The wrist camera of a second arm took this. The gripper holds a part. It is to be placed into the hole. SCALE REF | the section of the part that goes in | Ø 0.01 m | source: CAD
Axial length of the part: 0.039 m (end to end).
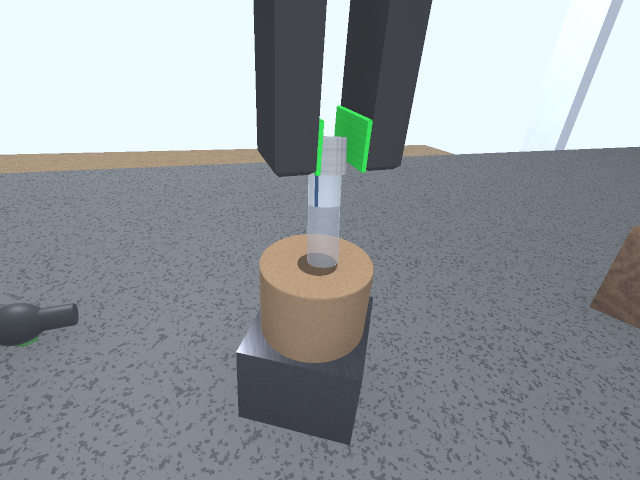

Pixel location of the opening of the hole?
[317, 263]

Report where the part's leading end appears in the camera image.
[322, 263]

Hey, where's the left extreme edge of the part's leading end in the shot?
[308, 262]

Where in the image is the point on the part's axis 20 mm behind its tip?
[324, 201]

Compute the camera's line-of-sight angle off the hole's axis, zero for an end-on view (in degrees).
56

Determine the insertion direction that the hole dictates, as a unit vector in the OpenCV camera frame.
[-0.07, 0.86, 0.51]

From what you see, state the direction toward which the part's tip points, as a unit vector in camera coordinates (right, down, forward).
[-0.03, 0.96, 0.26]

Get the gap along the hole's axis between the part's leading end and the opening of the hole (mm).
1.7

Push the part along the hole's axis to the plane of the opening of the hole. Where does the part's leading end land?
[322, 267]

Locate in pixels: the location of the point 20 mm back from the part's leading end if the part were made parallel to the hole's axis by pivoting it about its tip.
[327, 206]

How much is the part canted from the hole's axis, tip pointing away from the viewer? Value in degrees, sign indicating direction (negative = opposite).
-15

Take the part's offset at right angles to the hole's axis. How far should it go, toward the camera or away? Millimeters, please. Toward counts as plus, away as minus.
-1.8 mm

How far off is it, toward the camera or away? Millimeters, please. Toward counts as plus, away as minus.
+1.8 mm

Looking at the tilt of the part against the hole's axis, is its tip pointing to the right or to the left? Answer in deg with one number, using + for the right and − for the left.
+3
